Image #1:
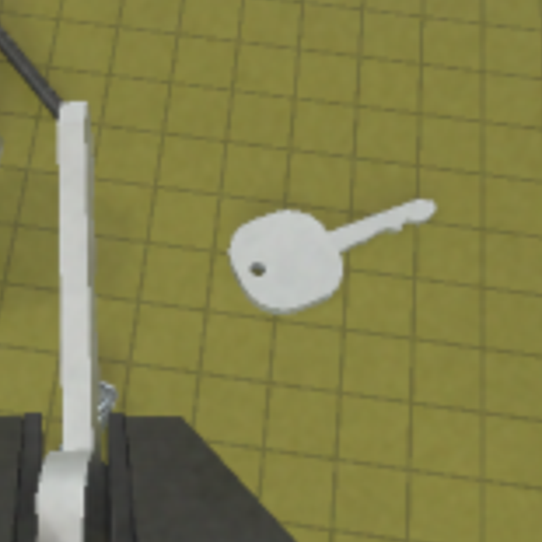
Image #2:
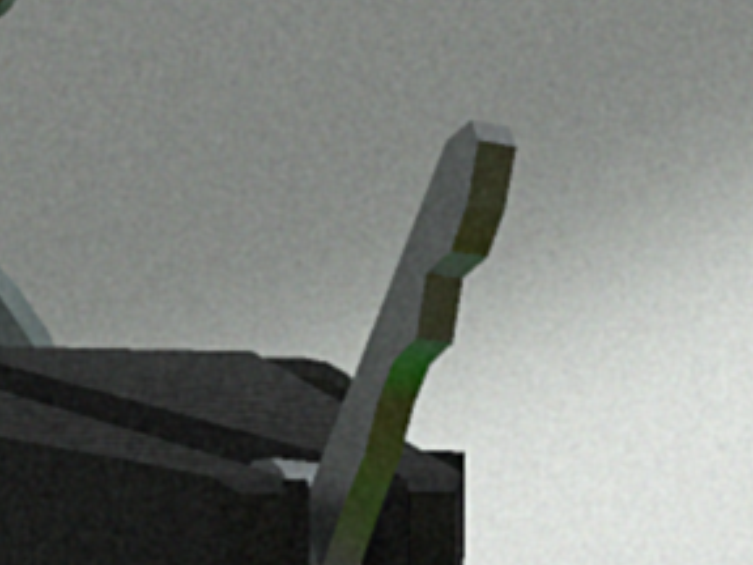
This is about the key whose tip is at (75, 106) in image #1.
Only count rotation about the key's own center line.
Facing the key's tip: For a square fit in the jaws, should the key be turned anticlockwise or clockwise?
Anticlockwise
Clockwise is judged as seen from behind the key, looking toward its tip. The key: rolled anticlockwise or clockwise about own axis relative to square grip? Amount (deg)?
8° anticlockwise
